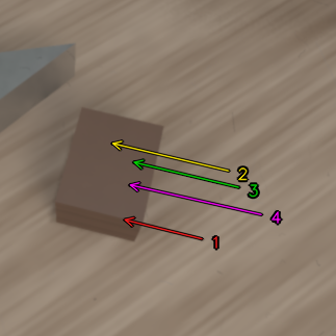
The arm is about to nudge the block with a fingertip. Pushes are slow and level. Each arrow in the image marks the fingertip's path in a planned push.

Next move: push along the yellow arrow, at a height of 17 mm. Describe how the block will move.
It slides, and turns counterclockwise by about 30° (seen from above).
